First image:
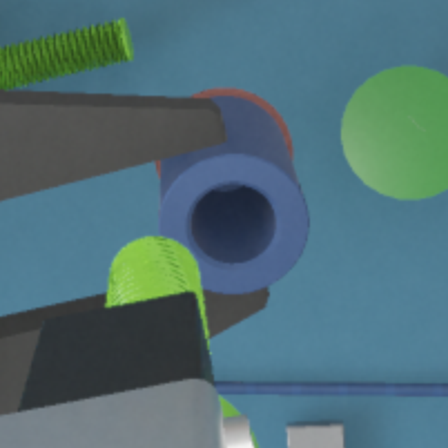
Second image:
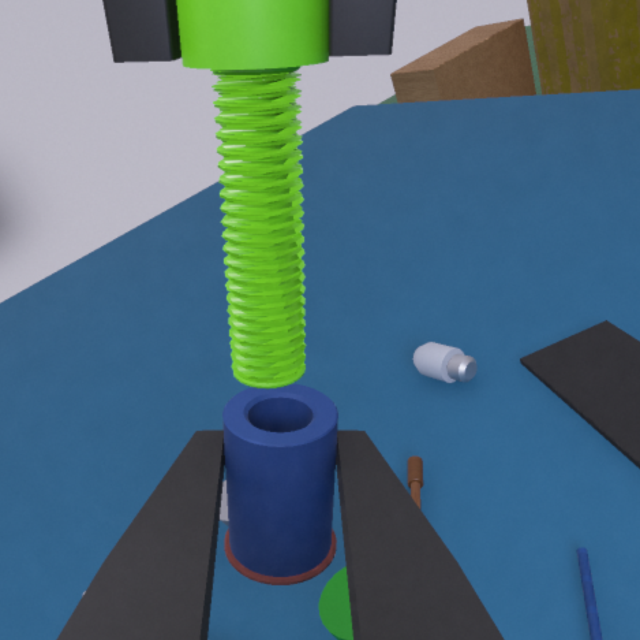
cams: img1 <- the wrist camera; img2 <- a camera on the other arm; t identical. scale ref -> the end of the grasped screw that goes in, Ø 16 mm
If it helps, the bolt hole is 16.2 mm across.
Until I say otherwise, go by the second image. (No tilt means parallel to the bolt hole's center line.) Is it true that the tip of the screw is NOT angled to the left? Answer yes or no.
yes
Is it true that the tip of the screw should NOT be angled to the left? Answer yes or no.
no
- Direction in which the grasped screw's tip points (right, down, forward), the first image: [0.01, -0.25, 0.97]
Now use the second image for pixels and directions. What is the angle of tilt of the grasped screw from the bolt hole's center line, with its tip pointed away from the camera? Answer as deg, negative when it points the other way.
-2
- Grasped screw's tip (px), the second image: [269, 372]
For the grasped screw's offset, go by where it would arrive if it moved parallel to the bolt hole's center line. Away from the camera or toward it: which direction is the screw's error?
Toward the camera.
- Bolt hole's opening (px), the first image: [233, 226]
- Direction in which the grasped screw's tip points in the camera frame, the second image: [0.03, 0.86, 0.51]
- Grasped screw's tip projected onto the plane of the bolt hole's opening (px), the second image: [269, 446]
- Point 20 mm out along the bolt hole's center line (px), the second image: [280, 338]
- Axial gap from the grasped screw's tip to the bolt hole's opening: 20 mm
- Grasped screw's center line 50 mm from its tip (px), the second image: [258, 121]
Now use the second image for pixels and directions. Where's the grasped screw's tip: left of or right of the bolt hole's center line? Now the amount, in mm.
Left, 3 mm
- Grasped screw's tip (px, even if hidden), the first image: [154, 277]
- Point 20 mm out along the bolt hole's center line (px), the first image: [240, 270]
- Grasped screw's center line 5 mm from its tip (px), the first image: [154, 288]
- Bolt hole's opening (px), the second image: [280, 411]
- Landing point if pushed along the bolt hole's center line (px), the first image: [156, 233]
